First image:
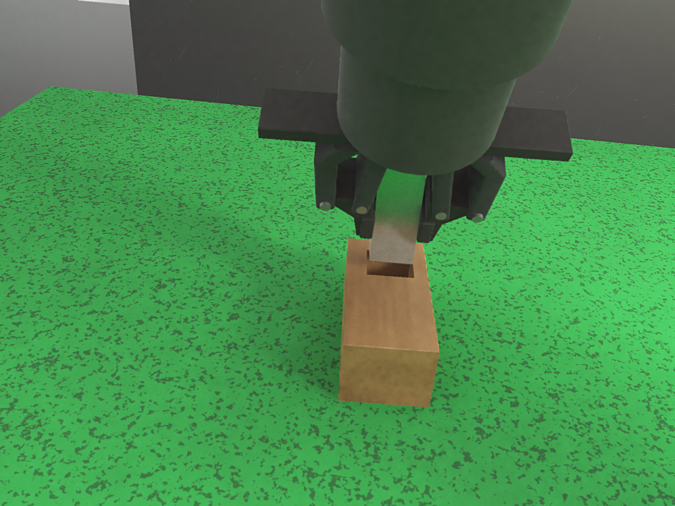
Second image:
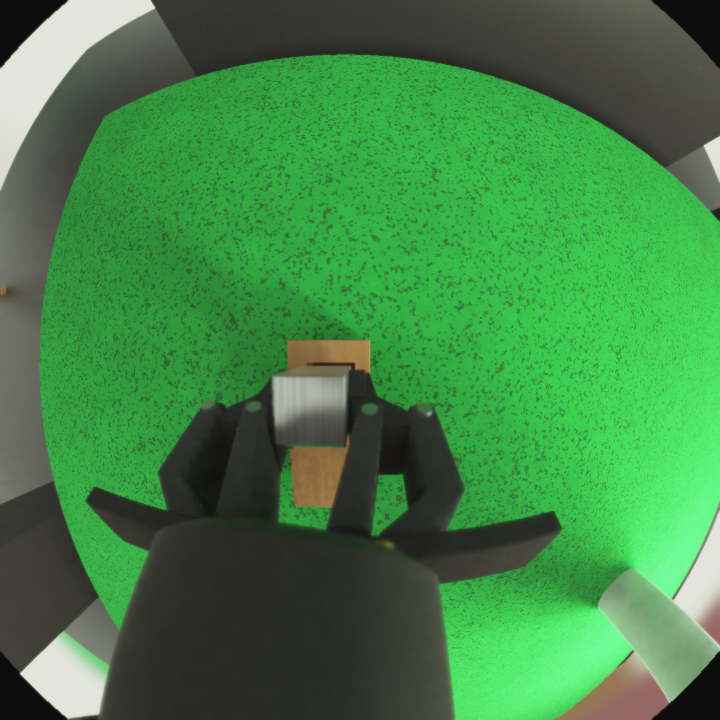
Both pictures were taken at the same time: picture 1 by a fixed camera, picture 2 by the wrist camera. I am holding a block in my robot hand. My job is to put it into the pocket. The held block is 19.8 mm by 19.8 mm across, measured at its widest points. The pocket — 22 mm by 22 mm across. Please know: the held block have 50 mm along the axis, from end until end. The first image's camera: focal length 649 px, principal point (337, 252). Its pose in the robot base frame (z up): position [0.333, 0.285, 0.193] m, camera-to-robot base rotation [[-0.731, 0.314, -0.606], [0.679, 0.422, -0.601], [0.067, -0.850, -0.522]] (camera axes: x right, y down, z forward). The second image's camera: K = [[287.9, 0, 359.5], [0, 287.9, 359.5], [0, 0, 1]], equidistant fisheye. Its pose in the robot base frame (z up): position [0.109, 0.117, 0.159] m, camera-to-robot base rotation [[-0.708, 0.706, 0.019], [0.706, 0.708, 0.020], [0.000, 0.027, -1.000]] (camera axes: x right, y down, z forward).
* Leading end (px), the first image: (390, 252)
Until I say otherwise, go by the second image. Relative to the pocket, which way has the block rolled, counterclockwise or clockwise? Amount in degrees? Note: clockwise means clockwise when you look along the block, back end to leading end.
0.0 degrees
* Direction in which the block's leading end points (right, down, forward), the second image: [0.00, -0.03, 1.00]
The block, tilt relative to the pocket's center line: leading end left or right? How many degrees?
0.0 degrees
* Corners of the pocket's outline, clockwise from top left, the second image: (306, 362), (355, 362), (355, 410), (307, 410)
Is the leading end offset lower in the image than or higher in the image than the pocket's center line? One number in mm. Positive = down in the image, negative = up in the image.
0.1
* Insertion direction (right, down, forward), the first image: [-0.07, 0.85, 0.52]
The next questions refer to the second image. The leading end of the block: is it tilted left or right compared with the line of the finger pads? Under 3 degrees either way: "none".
none
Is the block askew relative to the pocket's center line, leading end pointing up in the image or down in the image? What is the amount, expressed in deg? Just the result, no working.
0.0 degrees
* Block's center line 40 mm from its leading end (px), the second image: (313, 405)
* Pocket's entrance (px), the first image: (389, 263)
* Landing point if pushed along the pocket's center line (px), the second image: (329, 386)
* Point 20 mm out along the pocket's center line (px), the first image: (394, 226)
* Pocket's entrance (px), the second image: (331, 386)
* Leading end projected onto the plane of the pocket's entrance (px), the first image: (388, 263)
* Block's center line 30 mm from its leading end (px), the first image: (397, 195)
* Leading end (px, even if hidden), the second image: (328, 388)
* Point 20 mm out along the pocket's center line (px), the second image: (325, 393)
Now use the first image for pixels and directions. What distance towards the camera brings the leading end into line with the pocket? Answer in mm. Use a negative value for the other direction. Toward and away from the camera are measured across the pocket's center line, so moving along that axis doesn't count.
-0.1
